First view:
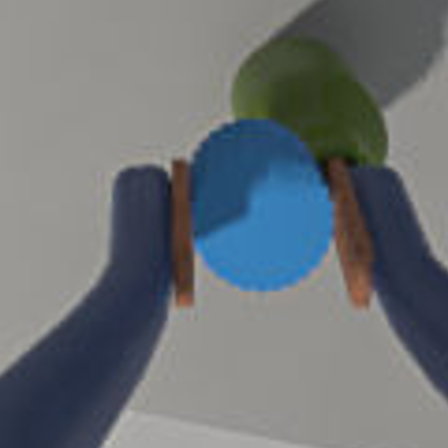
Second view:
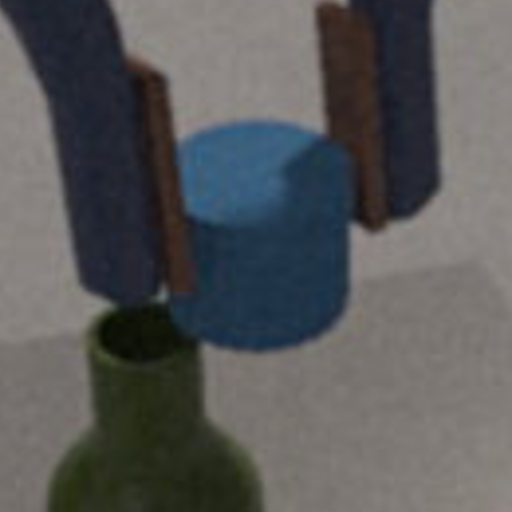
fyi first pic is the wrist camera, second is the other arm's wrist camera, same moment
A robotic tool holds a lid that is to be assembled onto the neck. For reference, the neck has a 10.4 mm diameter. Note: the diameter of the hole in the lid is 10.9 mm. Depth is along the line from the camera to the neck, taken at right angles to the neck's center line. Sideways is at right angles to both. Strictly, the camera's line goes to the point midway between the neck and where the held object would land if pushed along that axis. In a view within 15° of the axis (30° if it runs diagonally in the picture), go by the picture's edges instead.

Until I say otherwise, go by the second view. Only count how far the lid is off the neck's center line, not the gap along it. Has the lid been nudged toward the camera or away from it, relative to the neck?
Away from it
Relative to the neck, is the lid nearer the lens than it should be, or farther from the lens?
Farther
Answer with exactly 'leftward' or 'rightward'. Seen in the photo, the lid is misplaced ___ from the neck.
rightward
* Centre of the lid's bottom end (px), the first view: [251, 183]
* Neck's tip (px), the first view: [337, 188]
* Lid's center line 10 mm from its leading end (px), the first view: [259, 210]
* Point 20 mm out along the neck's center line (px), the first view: [367, 248]
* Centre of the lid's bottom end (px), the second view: [257, 295]
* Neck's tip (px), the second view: [143, 332]
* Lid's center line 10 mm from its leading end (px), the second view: [256, 203]
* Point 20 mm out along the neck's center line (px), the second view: [130, 141]
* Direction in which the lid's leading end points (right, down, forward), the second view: [0.02, 0.77, 0.64]
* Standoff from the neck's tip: 0.8 mm
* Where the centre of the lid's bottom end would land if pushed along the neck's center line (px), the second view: [257, 302]
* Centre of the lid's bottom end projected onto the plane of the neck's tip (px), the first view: [251, 181]
